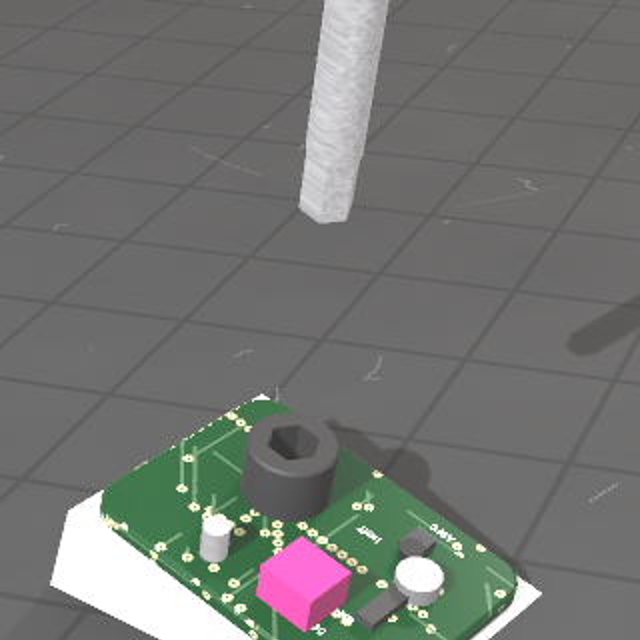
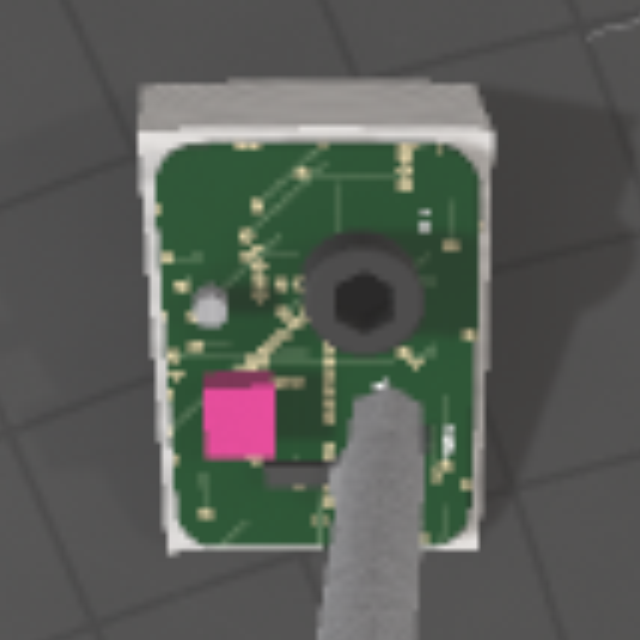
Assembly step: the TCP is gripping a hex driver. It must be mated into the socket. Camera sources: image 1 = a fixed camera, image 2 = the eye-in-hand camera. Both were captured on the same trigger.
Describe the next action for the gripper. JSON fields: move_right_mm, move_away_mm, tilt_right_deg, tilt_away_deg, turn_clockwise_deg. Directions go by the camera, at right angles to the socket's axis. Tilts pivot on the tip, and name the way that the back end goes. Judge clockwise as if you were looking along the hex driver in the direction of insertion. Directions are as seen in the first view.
{"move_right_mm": 0.7, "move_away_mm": 0.2, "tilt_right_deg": 0, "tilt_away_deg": 8, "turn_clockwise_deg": 0}
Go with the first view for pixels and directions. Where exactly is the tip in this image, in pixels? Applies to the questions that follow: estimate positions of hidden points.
[325, 207]
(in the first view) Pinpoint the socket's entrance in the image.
[293, 442]
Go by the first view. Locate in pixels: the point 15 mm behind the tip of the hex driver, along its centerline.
[339, 117]
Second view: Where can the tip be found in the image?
[388, 417]
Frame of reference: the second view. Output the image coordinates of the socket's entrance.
[364, 303]
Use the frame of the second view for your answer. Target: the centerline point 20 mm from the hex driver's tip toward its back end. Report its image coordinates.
[378, 513]
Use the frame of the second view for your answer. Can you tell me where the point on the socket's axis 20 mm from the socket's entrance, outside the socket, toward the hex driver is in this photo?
[378, 354]
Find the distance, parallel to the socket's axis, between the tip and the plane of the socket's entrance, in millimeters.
41.2 mm
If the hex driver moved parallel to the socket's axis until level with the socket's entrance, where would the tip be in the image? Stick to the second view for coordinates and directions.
[359, 299]
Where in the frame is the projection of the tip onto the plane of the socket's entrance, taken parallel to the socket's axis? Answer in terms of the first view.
[288, 442]
